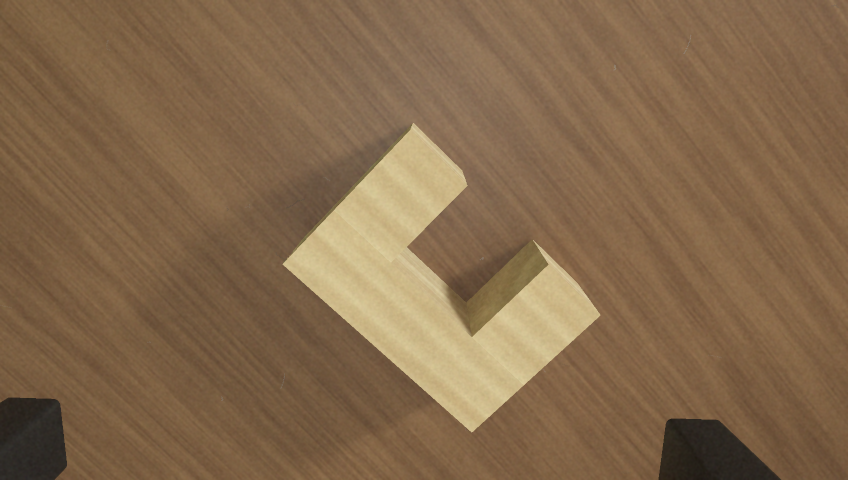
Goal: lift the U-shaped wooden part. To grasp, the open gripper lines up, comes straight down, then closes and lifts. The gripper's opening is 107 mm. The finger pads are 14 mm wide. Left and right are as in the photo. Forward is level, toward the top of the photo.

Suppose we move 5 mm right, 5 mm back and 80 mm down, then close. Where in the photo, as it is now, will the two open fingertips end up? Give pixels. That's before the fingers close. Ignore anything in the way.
(229, 307) and (586, 318)

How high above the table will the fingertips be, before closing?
14 mm

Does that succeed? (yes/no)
no

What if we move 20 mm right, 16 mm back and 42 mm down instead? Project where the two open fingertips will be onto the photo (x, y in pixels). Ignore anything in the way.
(245, 404) and (677, 417)

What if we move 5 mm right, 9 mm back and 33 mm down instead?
(169, 394) and (632, 409)
